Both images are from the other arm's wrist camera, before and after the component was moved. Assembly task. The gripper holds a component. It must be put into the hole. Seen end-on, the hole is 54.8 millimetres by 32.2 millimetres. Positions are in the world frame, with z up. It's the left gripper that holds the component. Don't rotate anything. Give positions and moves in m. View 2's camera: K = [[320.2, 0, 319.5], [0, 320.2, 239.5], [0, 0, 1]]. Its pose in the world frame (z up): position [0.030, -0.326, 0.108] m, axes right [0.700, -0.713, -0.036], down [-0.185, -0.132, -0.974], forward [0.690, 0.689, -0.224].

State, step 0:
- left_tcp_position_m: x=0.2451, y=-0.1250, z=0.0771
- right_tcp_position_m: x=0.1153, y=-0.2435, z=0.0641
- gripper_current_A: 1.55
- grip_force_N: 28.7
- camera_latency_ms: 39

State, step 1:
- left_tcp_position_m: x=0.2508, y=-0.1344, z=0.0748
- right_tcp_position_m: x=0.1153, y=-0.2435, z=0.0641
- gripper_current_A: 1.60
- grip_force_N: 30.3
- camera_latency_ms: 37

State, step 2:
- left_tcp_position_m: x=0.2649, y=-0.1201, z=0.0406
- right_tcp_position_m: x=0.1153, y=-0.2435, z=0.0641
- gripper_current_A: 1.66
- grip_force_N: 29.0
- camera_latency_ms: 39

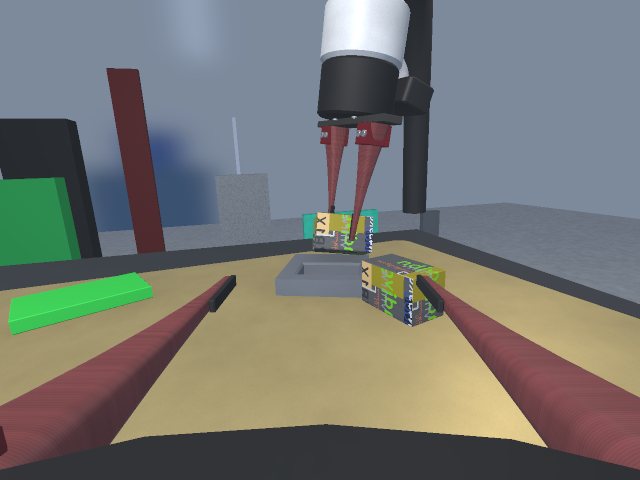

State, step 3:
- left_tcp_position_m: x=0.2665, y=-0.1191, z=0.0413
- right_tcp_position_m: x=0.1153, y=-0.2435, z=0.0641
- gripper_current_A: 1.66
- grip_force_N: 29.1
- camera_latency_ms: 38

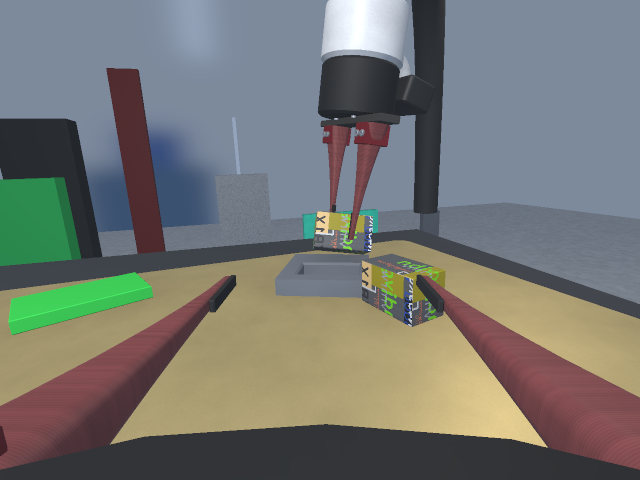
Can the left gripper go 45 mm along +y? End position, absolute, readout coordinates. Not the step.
x=0.2665, y=-0.0741, z=0.0413
